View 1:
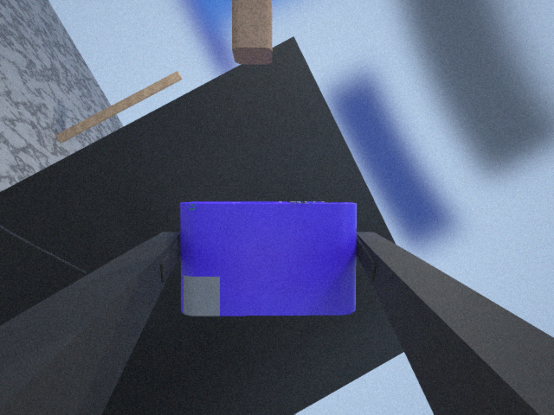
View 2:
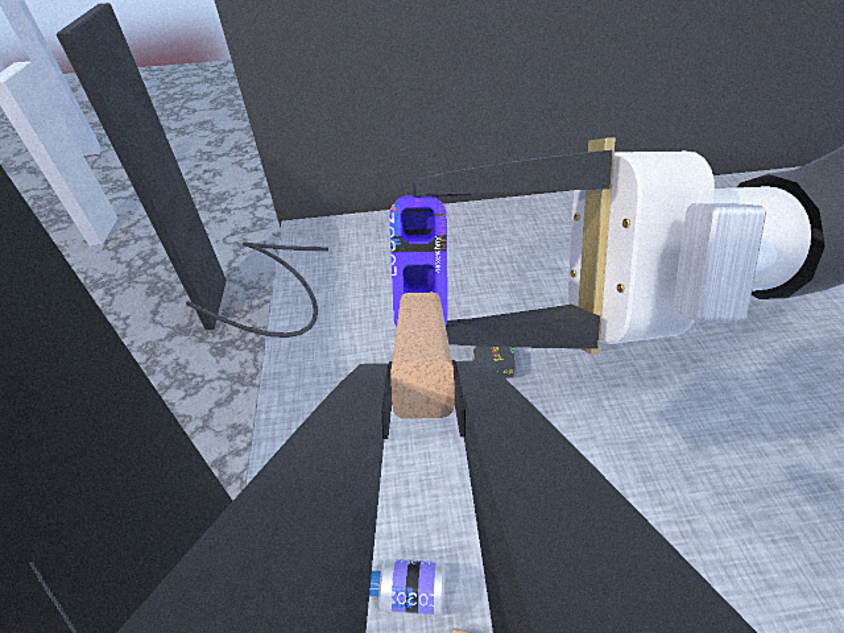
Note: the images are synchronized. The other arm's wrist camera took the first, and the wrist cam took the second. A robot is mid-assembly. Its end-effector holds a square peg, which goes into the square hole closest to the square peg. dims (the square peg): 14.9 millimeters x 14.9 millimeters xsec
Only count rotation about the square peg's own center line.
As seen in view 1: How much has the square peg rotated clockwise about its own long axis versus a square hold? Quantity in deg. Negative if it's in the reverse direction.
0
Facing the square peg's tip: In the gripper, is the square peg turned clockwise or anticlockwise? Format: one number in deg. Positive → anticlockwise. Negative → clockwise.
0
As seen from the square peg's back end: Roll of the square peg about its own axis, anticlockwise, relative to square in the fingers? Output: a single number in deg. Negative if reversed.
0
